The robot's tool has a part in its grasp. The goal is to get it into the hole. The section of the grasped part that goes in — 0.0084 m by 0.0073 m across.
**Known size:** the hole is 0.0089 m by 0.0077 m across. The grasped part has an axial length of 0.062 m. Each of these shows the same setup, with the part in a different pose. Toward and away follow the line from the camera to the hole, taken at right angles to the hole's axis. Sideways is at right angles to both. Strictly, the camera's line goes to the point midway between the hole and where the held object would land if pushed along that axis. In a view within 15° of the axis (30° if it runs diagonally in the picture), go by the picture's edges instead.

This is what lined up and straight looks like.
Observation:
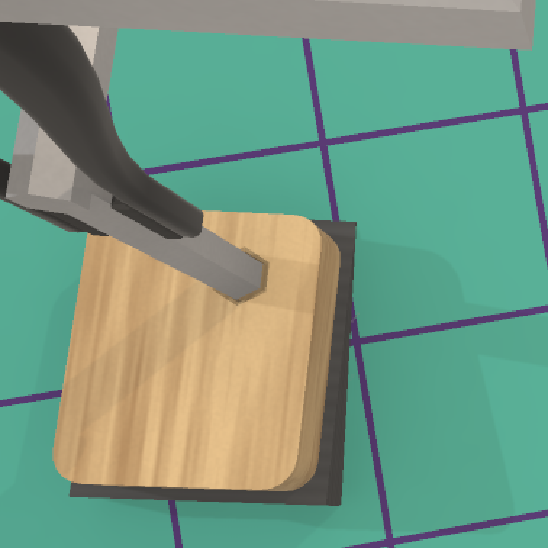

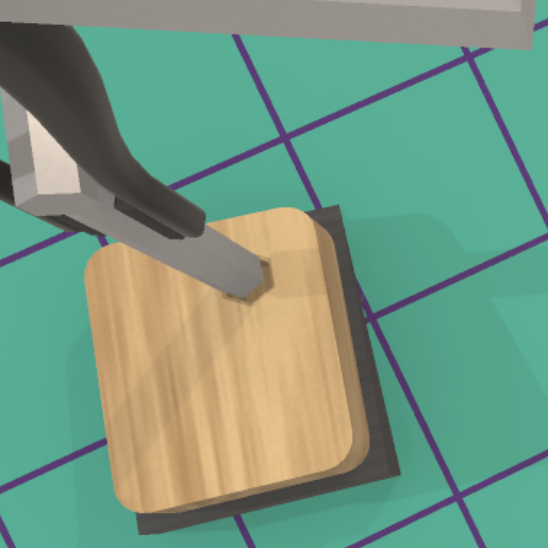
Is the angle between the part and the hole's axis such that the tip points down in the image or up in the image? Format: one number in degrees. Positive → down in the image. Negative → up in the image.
0
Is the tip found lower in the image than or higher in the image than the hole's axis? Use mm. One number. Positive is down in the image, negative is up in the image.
-0.1
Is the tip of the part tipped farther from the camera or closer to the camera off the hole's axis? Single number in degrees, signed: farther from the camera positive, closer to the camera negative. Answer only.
0
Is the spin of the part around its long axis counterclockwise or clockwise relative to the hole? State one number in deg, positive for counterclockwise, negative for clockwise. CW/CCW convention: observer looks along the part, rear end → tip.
0
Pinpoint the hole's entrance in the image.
[246, 278]

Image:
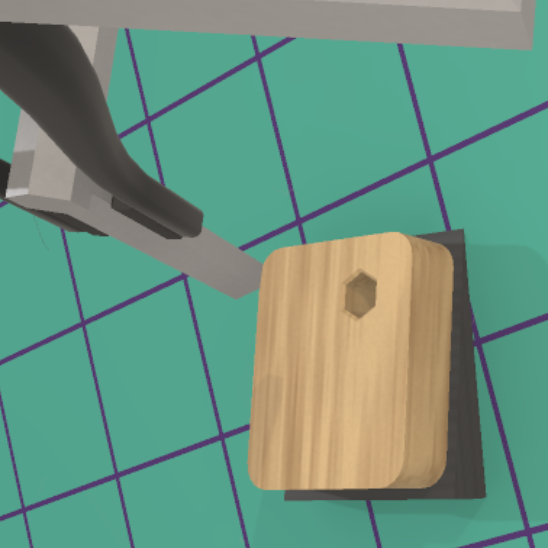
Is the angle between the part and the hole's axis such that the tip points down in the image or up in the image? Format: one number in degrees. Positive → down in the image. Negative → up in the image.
8
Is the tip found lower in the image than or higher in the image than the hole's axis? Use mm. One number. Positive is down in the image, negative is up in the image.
0.8
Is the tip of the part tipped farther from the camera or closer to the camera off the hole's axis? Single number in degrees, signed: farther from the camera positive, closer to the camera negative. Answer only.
29
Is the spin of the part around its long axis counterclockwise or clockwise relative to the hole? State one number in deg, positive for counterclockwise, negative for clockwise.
-2
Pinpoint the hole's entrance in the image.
[358, 294]

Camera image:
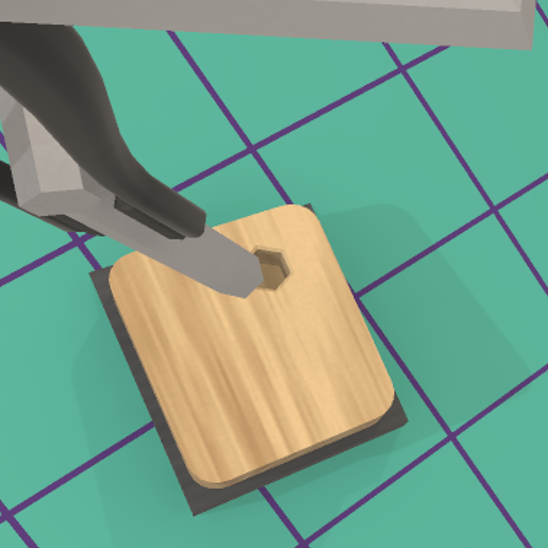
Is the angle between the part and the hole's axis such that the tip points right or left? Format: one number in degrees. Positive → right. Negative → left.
21
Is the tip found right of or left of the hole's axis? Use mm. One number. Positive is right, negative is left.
-4.1
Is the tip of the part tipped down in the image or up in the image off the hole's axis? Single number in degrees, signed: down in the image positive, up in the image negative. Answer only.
-5
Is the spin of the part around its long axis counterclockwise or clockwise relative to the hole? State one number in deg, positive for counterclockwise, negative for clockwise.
-9
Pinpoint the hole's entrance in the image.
[266, 268]

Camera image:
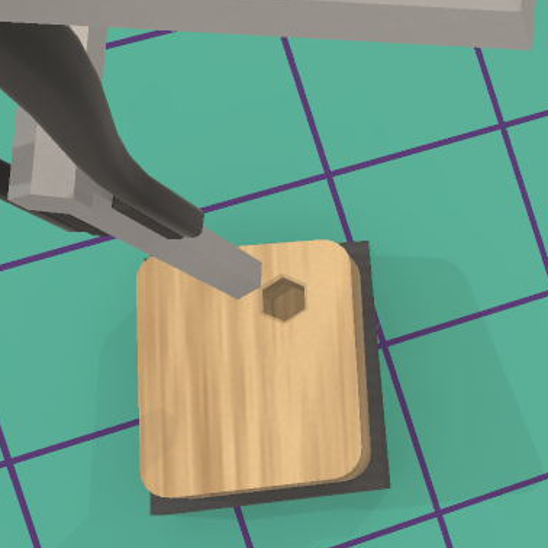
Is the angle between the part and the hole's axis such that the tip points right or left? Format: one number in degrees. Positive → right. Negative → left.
6
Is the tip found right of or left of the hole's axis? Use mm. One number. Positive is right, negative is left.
-0.7
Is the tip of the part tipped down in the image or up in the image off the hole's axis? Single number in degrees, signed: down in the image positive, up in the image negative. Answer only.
0
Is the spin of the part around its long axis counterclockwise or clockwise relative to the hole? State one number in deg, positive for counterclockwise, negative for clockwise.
-5
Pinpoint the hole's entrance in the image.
[283, 298]

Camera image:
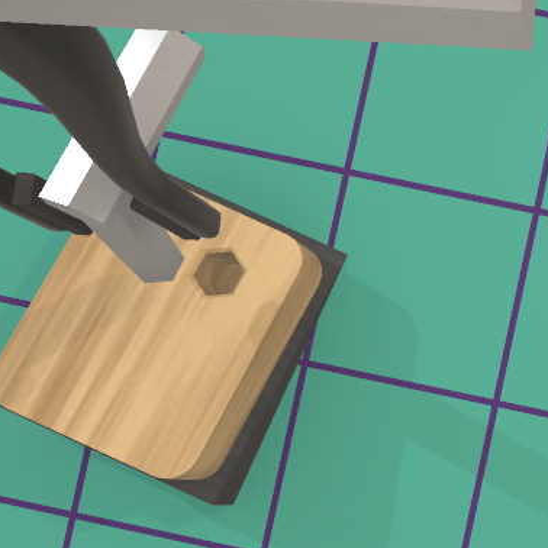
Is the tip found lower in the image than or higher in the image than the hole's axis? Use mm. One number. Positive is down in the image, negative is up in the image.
2.6
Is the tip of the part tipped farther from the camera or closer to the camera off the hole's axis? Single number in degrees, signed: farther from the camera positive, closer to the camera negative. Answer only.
17
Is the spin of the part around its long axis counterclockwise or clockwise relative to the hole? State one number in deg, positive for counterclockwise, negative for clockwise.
3
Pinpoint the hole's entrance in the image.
[217, 272]

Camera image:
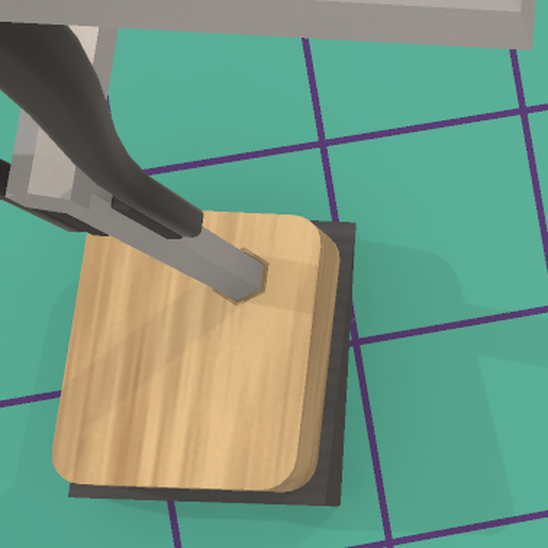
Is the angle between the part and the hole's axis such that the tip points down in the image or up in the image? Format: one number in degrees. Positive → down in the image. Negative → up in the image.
0
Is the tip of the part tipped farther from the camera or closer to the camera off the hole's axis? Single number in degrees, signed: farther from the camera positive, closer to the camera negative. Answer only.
0
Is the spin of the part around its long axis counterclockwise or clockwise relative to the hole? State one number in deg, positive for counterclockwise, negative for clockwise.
0
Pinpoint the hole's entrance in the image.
[240, 276]

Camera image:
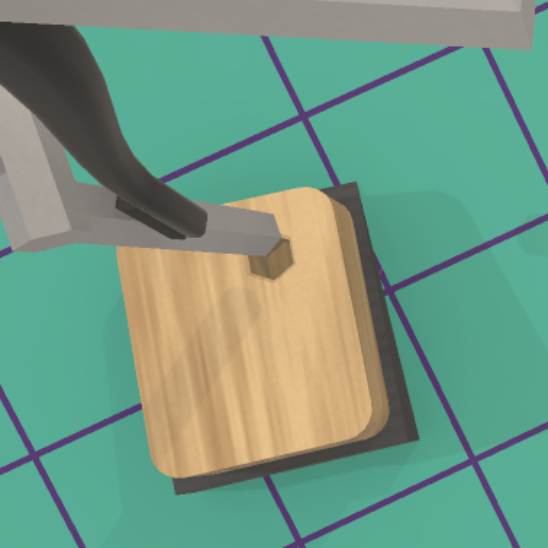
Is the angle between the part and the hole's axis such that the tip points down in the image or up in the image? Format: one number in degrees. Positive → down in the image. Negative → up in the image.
-7
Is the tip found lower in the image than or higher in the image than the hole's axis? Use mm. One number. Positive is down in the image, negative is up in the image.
-3.0
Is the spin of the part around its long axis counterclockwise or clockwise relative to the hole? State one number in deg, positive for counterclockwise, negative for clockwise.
6
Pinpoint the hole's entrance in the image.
[268, 255]
